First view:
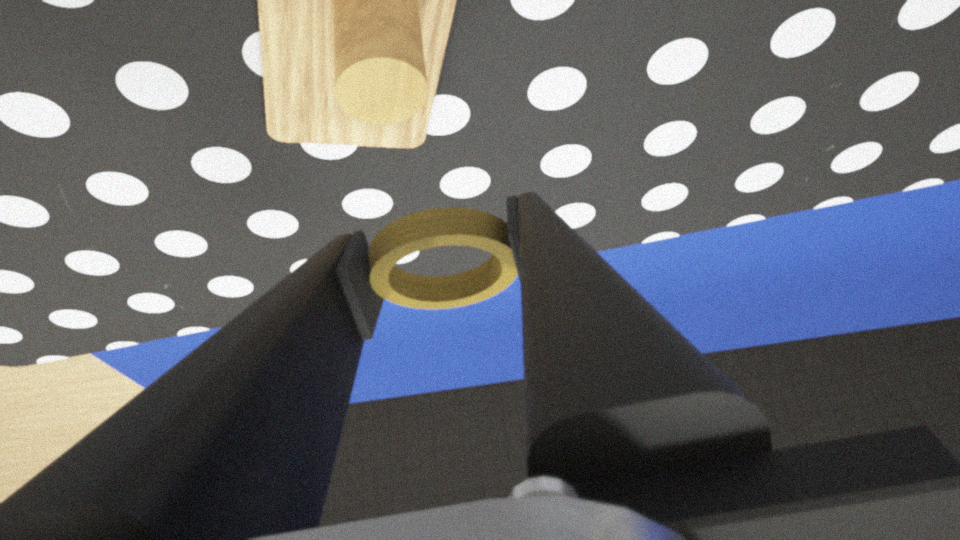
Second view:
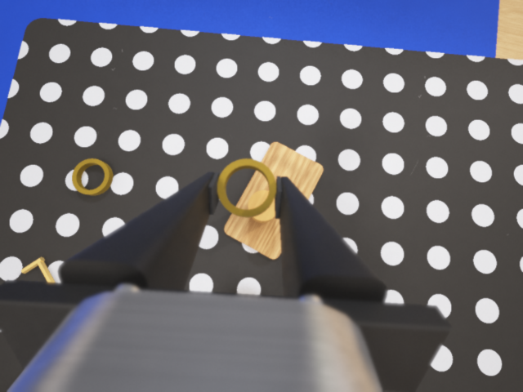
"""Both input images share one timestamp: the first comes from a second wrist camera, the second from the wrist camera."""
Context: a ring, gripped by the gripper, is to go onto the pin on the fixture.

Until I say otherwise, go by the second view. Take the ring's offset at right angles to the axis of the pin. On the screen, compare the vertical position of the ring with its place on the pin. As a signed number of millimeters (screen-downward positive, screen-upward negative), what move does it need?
+3.2 mm
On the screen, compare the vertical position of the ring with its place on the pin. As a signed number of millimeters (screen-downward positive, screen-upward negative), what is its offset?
-3.2 mm
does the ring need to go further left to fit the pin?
no
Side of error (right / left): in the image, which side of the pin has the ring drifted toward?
Left
